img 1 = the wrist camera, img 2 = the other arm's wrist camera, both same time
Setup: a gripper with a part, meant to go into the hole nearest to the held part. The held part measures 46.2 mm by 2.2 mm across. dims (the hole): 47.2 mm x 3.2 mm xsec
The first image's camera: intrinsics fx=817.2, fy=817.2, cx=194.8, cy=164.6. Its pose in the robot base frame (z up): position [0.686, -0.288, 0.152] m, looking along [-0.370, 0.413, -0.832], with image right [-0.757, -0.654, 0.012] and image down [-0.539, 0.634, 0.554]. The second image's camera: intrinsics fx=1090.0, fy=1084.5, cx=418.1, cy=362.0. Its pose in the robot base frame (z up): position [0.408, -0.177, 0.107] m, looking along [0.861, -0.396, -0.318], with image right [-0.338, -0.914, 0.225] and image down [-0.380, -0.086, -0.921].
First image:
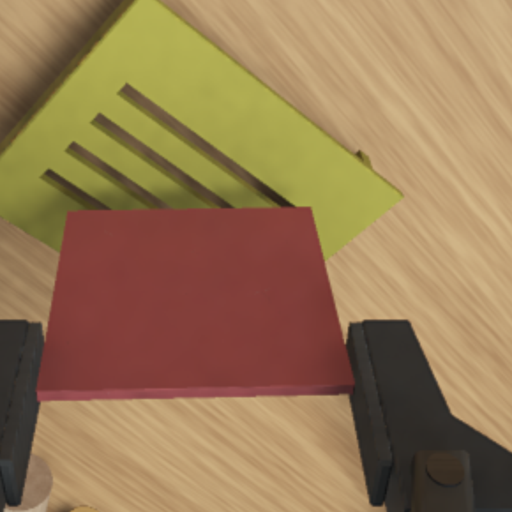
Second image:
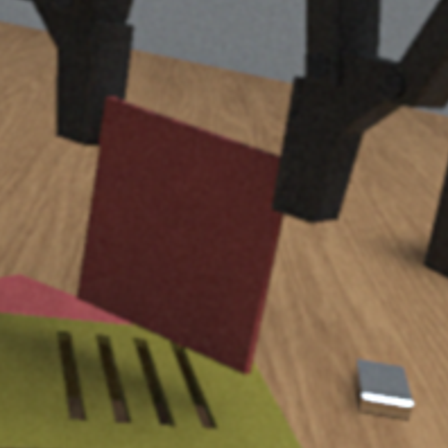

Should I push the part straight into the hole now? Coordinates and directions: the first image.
Not yet. Roll the part 41° clockwise, as seen from its back end. Then guide it straight in.

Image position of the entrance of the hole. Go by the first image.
[188, 183]

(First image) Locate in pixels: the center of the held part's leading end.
[189, 212]

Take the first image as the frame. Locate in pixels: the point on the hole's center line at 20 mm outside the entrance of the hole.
[189, 247]

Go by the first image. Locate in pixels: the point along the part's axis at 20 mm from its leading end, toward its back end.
[192, 282]

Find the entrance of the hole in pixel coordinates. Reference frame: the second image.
[152, 378]

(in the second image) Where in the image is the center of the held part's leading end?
[160, 335]

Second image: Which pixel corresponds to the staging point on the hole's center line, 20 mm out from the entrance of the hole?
[166, 289]

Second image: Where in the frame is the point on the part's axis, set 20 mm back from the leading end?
[176, 244]

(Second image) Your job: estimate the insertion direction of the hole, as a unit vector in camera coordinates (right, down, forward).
[-0.22, 0.92, 0.32]

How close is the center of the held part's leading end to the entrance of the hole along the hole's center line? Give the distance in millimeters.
9.9 mm

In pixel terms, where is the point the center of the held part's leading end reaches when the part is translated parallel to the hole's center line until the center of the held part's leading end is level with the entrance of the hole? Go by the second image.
[153, 378]

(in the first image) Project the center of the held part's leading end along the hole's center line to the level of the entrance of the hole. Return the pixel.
[189, 182]
